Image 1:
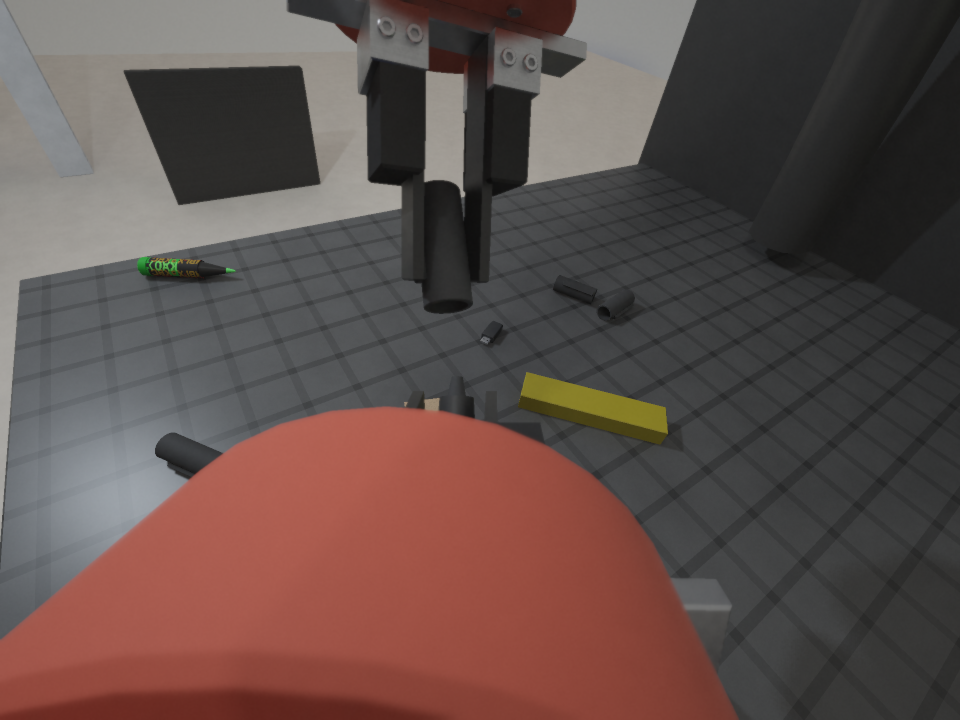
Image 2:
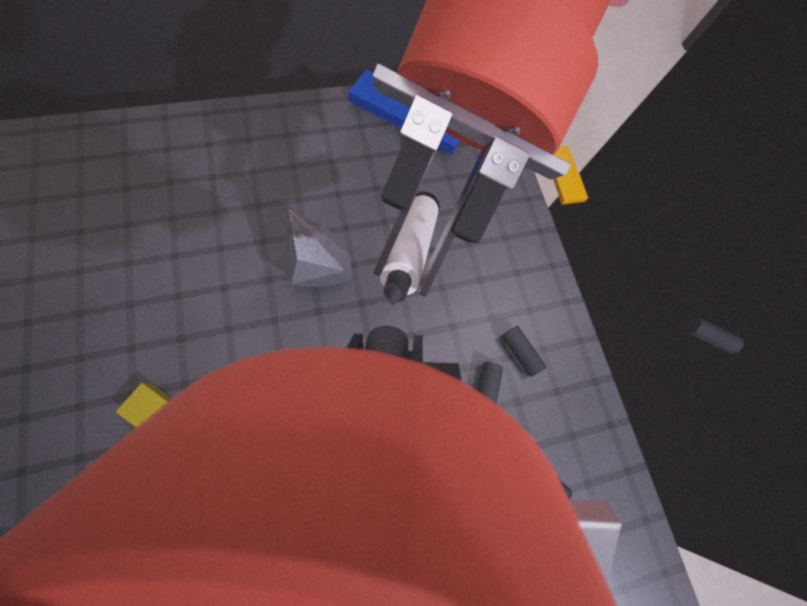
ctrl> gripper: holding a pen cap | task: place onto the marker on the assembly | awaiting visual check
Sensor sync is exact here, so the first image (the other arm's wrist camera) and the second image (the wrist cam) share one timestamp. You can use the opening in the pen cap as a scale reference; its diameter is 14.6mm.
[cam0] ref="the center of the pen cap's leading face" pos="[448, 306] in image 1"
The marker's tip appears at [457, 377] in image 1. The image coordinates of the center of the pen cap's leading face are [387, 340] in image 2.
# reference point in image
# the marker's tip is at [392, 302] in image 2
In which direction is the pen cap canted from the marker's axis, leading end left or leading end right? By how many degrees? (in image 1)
Right, 7°

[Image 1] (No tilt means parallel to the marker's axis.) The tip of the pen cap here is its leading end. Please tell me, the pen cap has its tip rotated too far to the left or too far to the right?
Too far to the right.

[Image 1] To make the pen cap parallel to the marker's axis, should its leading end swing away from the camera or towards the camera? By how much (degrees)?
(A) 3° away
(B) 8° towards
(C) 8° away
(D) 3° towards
D
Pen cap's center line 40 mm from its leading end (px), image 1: [438, 206]
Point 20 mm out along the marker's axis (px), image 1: [458, 323]
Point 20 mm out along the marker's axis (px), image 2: [382, 330]
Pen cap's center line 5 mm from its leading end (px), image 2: [386, 348]
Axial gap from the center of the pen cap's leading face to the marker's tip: 26.0 mm
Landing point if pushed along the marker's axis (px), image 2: [399, 302]
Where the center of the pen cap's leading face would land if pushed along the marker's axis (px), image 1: [446, 376]
